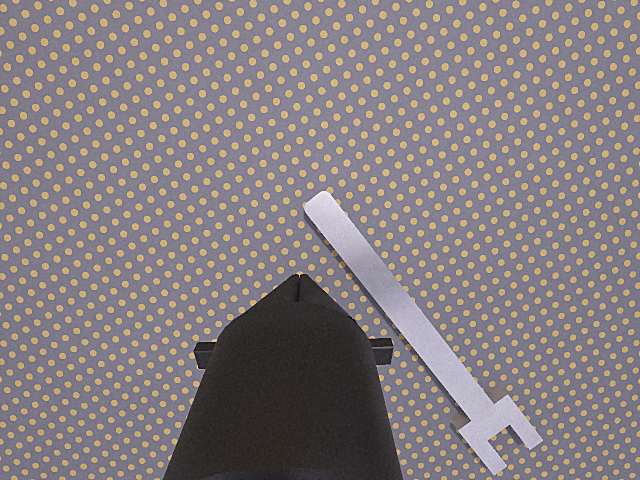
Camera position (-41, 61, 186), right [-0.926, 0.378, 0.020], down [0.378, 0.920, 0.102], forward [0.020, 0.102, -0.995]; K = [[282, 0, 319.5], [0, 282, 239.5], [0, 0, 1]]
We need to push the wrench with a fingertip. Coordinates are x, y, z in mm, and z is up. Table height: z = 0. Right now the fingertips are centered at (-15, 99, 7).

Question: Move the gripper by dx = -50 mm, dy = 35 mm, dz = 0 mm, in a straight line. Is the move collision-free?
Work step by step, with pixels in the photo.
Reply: Path of the gripper's tip: (300, 280) to (391, 299)
Height above the table: 7 mm to 7 mm
After 37 mm, a finger hits the wrench at (365, 287).
Answer: No

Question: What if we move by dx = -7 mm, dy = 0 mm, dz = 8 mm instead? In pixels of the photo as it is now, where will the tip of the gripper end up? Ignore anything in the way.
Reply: (309, 279)

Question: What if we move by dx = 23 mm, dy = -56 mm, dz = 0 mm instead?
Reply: (231, 213)
